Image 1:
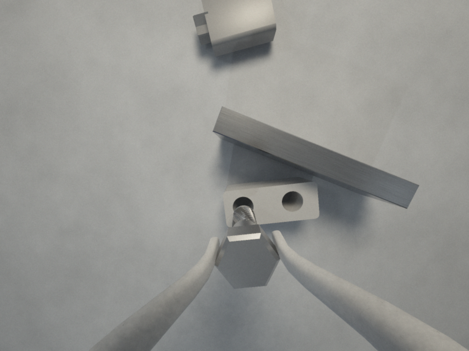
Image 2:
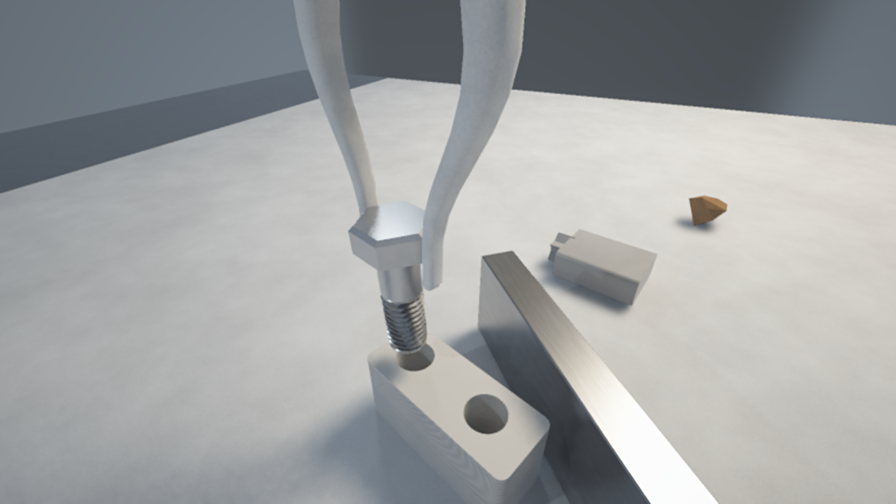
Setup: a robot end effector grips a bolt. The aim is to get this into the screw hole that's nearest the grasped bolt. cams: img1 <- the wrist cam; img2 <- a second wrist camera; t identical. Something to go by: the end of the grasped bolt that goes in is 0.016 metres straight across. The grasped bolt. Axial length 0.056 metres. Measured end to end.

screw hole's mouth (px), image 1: x=243, y=206
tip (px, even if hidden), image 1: x=243, y=215
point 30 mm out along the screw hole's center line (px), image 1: x=244, y=220
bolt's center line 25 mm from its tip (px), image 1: x=244, y=230
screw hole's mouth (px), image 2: x=415, y=355
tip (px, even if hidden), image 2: x=408, y=339
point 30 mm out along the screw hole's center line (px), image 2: x=411, y=302
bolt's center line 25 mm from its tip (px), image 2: x=402, y=292
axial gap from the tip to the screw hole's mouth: 12.0 mm
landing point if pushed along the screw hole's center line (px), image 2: x=409, y=359
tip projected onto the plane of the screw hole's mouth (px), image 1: x=243, y=210
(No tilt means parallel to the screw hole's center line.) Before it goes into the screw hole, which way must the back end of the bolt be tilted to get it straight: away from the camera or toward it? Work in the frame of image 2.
The back end must be tilted 2° away from the camera.
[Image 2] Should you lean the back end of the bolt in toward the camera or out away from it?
away
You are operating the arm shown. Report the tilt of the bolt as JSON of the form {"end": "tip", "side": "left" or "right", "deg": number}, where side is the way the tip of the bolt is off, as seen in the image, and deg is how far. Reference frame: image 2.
{"end": "tip", "side": "right", "deg": 2}
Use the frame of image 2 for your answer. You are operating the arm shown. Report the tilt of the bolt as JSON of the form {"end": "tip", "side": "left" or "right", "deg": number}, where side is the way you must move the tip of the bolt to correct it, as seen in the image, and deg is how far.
{"end": "tip", "side": "left", "deg": 2}
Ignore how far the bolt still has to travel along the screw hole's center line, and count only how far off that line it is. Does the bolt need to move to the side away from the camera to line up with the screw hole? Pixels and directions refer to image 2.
Yes
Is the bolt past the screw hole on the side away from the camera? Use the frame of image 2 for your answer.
No
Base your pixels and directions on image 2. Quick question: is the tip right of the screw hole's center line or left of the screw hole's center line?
left
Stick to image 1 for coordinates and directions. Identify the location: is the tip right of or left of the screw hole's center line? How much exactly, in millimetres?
0.1 mm right
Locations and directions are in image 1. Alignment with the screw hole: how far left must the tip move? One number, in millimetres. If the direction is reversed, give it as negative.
+0.1
